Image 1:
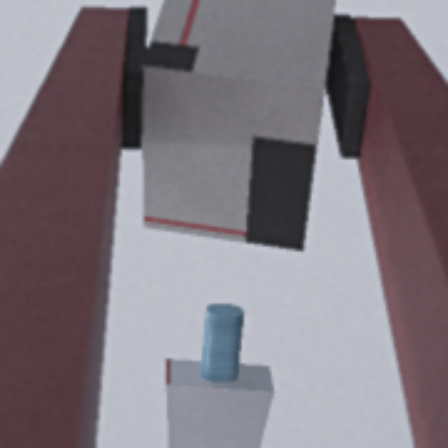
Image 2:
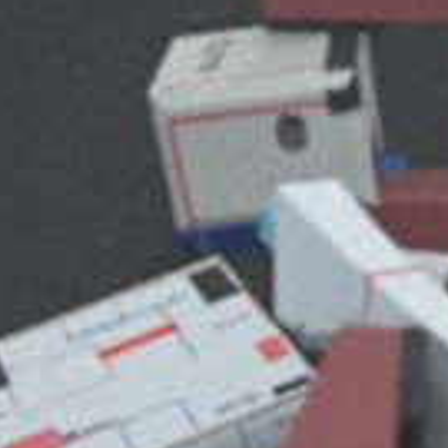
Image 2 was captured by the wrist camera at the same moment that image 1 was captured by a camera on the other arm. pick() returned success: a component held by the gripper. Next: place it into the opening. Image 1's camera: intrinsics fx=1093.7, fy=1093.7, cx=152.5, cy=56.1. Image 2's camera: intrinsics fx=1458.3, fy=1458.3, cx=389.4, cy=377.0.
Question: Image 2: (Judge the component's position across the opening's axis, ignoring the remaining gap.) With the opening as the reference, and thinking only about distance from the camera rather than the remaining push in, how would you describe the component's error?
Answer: Further from the camera than the target

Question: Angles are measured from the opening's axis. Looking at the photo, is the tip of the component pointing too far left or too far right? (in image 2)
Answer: It's pointing too far left.

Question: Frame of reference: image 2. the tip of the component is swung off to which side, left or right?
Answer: left

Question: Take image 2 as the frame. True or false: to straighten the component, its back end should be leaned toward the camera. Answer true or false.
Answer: false

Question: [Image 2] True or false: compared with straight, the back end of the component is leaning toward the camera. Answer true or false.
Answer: true

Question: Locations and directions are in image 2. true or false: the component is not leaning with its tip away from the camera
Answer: false

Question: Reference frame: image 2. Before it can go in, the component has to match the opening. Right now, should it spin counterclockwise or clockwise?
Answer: counterclockwise

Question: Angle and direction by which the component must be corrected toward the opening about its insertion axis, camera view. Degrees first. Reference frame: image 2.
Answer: 11° counterclockwise

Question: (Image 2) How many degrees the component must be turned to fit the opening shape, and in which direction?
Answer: 11° counterclockwise
